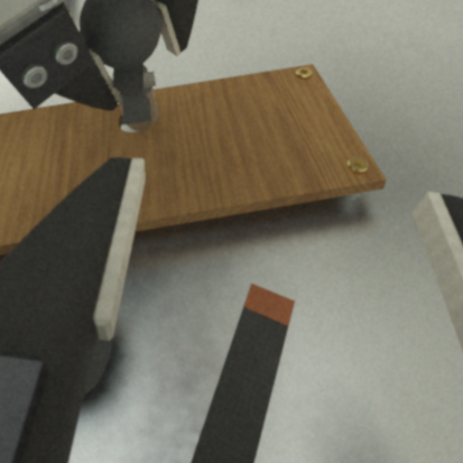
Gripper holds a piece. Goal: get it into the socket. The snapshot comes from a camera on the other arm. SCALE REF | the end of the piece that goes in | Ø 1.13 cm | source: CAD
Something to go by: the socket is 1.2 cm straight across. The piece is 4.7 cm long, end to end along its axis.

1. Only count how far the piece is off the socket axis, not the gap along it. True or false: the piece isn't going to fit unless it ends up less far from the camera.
False
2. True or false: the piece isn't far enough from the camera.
True
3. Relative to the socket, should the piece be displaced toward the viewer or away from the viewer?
Away from the viewer
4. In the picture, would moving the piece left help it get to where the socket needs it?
Yes
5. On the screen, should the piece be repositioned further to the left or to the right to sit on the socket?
It should be repositioned further to the left.
